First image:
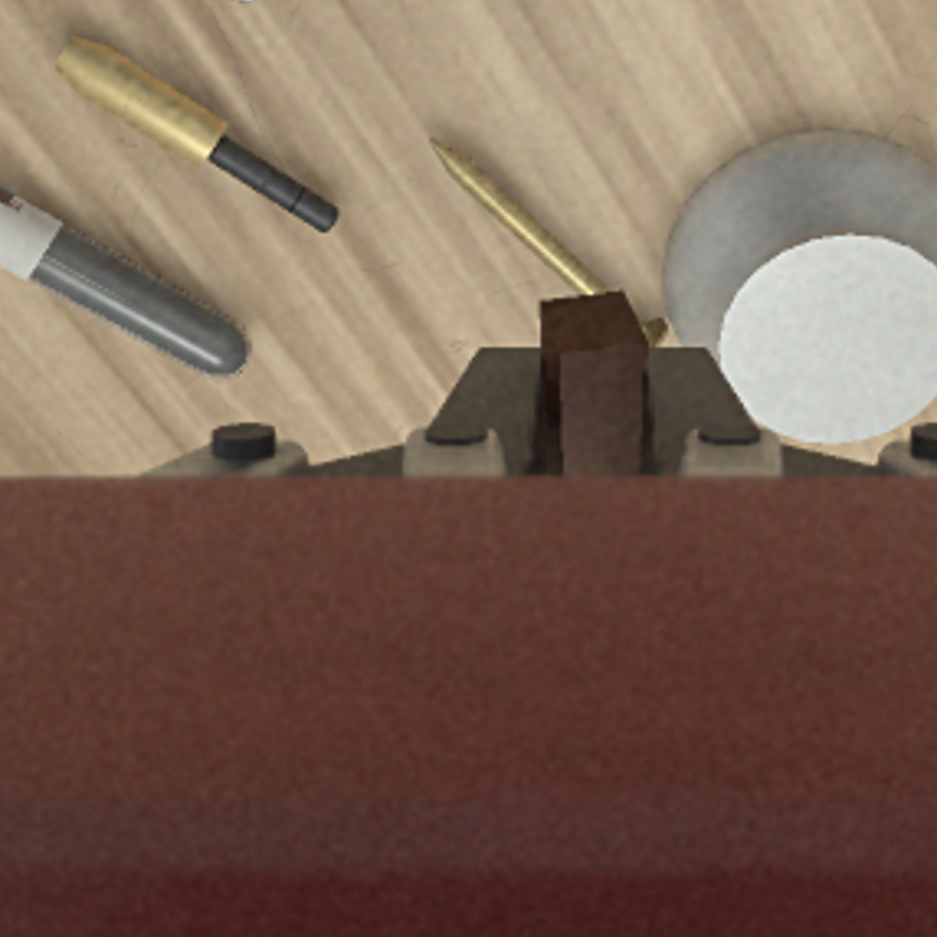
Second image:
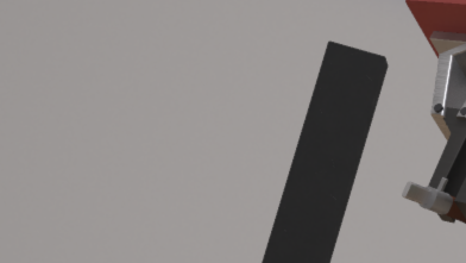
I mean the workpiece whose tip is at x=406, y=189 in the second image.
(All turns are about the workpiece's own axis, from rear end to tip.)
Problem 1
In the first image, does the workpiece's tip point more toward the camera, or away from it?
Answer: away
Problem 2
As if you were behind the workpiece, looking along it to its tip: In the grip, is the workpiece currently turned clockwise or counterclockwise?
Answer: counterclockwise
